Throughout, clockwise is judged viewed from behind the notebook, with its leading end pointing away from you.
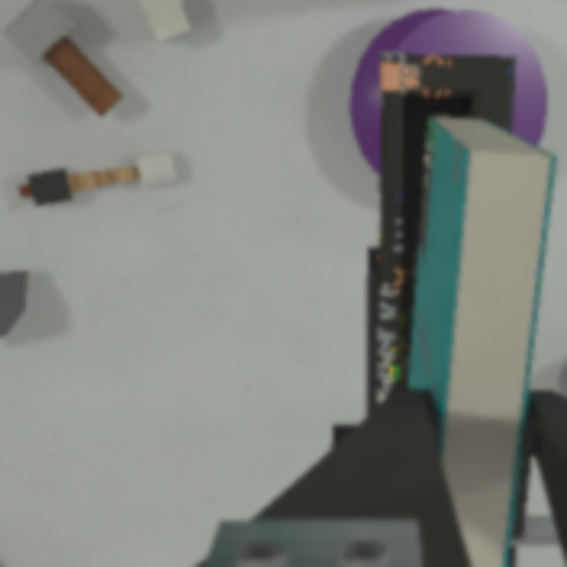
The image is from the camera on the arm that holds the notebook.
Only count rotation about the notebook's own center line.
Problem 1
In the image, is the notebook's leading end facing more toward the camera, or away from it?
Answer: Away
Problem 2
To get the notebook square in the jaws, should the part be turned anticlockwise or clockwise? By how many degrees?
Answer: 3° anticlockwise
